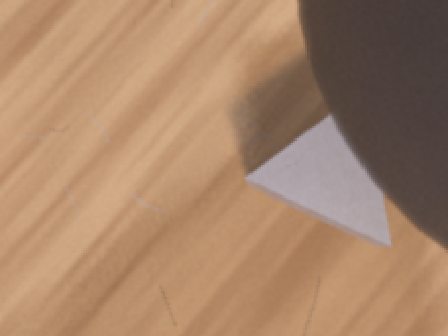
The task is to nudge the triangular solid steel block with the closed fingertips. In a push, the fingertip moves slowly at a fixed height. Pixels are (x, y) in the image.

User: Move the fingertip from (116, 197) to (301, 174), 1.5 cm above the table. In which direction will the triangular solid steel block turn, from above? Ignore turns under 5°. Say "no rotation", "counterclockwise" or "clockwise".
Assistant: no rotation
